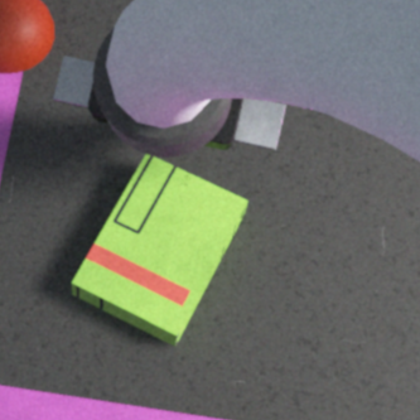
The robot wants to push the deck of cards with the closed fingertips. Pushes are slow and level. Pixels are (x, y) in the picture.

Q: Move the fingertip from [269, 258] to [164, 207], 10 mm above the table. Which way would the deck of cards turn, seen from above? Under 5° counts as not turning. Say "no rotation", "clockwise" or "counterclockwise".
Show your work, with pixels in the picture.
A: In the picture, it goes mostly left.
The center of mass is at [160, 247].
The push's line passes above the center of mass.
Pushing left, above the center of mass, turns it counterclockwise.
Answer: counterclockwise
